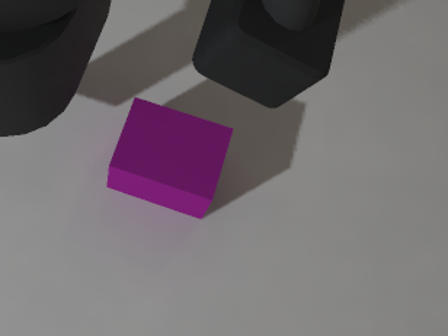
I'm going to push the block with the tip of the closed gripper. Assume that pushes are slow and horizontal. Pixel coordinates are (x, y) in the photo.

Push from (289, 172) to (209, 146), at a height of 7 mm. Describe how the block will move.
It slides, and turns counterclockwise by about 15° (seen from above).
